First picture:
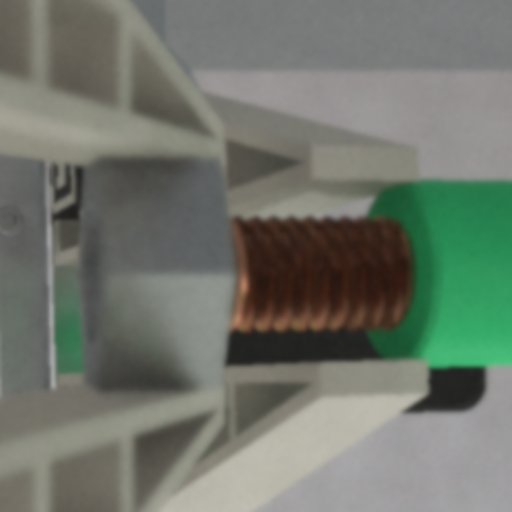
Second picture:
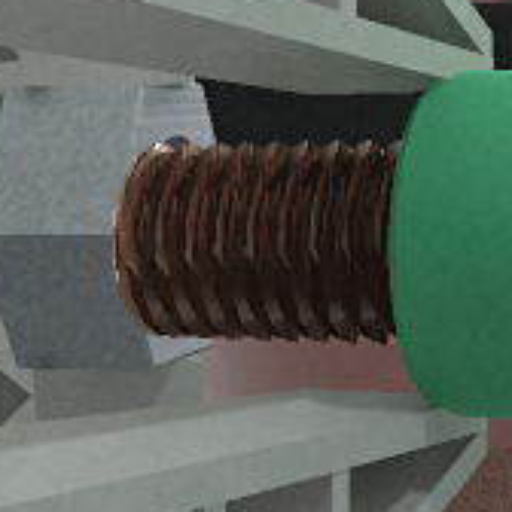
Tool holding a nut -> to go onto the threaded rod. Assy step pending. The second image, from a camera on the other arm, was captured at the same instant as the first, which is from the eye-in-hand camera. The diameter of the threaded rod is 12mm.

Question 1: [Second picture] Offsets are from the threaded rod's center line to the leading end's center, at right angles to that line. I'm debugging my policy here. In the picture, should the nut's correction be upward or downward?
Downward

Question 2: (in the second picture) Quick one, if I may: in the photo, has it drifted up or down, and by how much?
Up, 1.2 mm

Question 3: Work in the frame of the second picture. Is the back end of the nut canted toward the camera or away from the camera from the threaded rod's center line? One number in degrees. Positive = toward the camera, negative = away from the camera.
5

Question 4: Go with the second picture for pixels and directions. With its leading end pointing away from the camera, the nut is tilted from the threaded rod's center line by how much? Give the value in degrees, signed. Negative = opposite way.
5

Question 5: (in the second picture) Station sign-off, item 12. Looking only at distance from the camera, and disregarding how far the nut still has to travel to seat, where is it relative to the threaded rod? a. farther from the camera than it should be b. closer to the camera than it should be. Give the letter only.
a

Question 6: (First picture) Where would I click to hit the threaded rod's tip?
(221,274)

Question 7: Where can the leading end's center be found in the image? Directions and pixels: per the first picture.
(207,274)

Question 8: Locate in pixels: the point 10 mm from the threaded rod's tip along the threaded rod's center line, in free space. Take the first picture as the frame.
(124,274)

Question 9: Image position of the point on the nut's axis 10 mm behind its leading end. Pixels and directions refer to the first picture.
(93,274)

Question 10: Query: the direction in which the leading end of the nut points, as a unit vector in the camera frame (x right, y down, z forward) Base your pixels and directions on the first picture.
[0.99, 0.00, 0.14]

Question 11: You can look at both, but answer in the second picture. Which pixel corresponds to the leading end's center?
(179,222)

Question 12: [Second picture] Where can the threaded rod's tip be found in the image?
(155,241)

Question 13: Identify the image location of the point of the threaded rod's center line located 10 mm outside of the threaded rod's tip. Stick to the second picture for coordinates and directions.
(13,239)

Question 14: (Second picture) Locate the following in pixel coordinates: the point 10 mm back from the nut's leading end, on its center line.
(49,223)

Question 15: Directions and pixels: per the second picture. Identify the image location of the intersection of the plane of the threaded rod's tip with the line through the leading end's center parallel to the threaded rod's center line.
(262,222)

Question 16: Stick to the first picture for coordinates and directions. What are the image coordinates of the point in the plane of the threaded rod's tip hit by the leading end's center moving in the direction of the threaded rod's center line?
(276,274)

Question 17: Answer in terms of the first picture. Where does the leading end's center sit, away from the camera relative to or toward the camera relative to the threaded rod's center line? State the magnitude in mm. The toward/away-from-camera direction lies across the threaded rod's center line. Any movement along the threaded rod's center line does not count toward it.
toward, 16.0 mm

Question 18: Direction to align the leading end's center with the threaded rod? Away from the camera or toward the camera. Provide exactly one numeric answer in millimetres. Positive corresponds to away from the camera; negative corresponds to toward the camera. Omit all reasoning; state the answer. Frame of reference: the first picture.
16.0
